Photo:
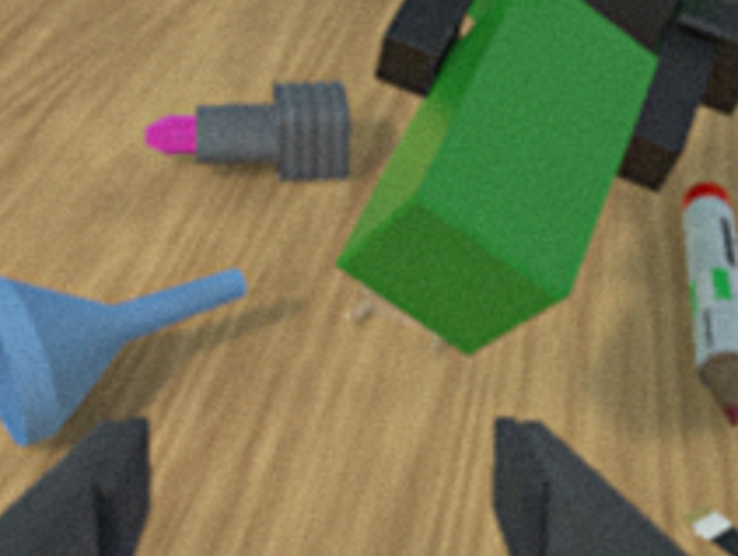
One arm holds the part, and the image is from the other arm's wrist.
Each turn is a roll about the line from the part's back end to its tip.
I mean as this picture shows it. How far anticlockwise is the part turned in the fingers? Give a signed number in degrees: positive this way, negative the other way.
-20

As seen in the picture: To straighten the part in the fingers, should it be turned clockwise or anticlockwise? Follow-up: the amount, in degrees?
20° anticlockwise
